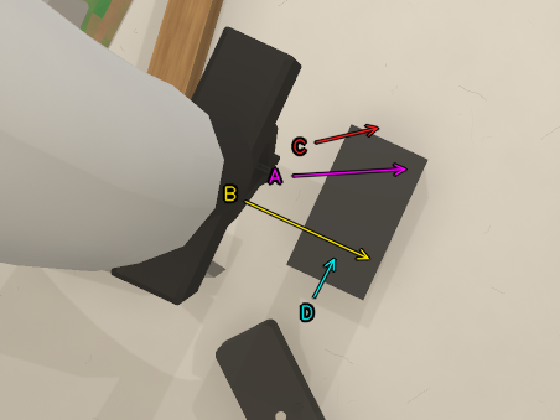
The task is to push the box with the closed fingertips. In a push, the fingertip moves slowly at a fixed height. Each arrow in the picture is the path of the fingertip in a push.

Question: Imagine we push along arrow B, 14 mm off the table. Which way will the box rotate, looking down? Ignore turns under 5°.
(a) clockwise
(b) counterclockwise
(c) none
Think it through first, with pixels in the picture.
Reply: The push goes from (245, 201) to (368, 258).
In the picture, it goes mostly right.
The center of mass is at (359, 208).
The push's line passes below the center of mass.
Pushing right, below the center of mass, turns it counterclockwise.
Answer: b
